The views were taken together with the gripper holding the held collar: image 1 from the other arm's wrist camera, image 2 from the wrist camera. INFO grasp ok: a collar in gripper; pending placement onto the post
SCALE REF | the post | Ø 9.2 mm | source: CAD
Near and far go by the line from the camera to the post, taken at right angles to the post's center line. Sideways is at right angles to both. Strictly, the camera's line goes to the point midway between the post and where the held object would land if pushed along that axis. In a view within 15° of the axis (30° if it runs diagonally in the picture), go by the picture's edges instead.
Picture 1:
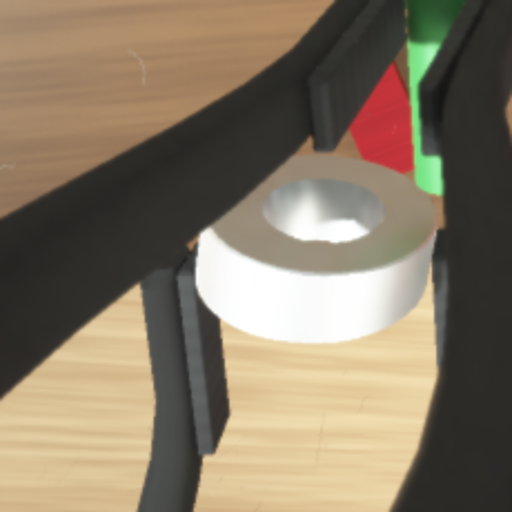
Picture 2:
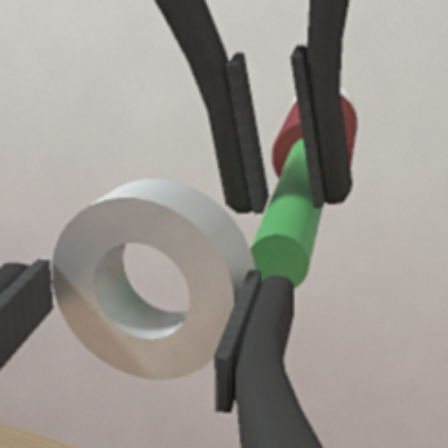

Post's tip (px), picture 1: (454, 176)
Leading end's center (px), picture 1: (324, 208)
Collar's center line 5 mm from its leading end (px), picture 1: (319, 245)
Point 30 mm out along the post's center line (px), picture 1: (464, 388)
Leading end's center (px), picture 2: (168, 267)
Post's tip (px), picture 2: (277, 263)
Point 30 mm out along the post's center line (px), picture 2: (247, 359)
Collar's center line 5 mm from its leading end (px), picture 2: (153, 281)
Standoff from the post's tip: 3.5 mm
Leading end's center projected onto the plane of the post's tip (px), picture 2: (173, 258)
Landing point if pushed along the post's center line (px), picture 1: (322, 182)
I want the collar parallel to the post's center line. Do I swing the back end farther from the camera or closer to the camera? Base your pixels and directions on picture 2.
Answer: Closer
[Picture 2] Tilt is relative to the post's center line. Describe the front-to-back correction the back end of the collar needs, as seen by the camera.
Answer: Leaning toward the camera
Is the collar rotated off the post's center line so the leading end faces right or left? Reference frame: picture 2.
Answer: Right
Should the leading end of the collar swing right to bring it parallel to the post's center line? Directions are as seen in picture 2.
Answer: No
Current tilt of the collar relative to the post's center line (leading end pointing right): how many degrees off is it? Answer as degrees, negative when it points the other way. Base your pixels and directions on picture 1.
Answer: 11
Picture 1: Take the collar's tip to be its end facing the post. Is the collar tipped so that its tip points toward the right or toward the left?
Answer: Its tip points toward the right.
